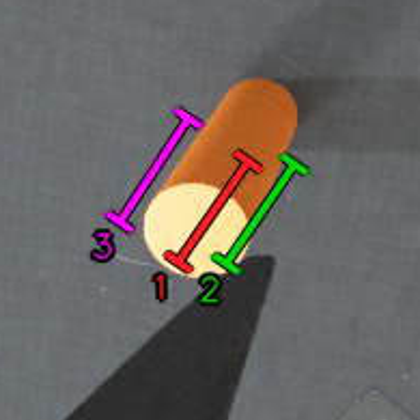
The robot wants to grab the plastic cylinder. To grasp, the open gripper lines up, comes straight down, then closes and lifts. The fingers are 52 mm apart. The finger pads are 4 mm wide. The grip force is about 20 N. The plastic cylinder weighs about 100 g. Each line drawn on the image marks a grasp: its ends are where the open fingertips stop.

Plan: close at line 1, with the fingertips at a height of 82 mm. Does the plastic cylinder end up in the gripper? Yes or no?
Yes
